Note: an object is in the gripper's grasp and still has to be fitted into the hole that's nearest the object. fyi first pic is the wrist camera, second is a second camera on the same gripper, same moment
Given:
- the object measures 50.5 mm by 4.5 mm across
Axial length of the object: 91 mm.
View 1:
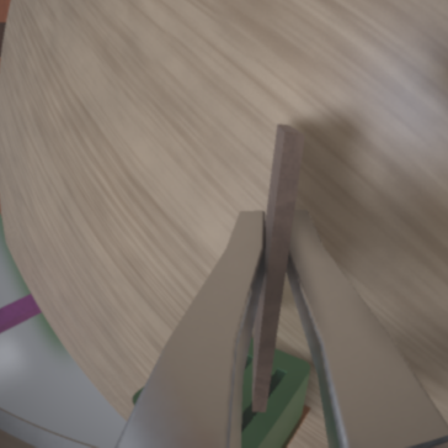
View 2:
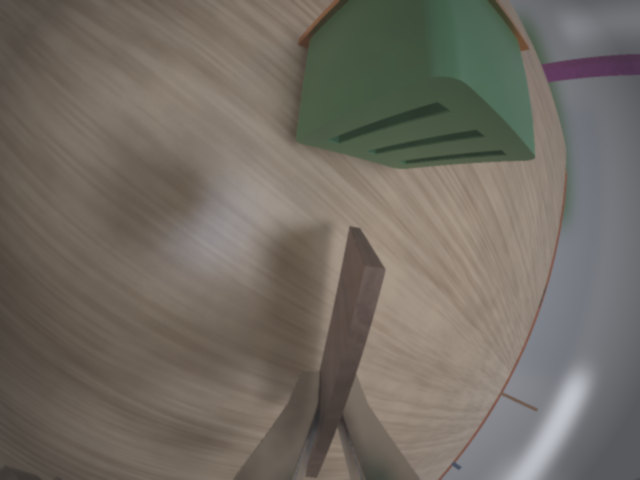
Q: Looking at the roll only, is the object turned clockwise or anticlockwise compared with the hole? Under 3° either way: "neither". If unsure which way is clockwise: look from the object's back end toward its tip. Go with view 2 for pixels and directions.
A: anticlockwise
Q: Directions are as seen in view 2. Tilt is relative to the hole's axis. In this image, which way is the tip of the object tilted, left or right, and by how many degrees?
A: Right, 5 degrees
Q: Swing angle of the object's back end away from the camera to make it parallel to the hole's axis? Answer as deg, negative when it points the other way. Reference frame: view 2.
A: -7
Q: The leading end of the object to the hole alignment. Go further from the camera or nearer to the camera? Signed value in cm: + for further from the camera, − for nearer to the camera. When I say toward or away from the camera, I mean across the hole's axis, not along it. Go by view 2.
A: 0.07
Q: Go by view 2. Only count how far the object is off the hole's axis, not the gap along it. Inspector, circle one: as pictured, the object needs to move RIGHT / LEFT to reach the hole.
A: Right
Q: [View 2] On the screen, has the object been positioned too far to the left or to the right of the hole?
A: It has been positioned too far to the left.
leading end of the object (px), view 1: x=258, y=363
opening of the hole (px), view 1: x=256, y=405
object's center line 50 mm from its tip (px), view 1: x=271, y=253
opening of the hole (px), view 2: x=375, y=127
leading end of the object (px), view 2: x=362, y=240
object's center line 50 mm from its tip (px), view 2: x=331, y=371
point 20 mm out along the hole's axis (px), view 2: x=371, y=189
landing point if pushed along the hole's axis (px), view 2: x=372, y=126
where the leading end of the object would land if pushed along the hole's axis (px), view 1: x=258, y=406
